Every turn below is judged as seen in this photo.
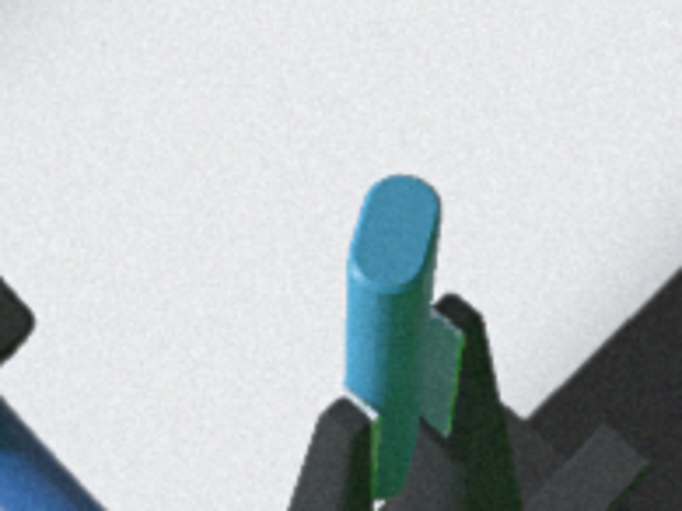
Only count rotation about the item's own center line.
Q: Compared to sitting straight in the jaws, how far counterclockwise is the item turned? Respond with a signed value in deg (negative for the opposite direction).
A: 28
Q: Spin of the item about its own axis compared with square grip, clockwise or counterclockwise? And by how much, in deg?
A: 28° counterclockwise
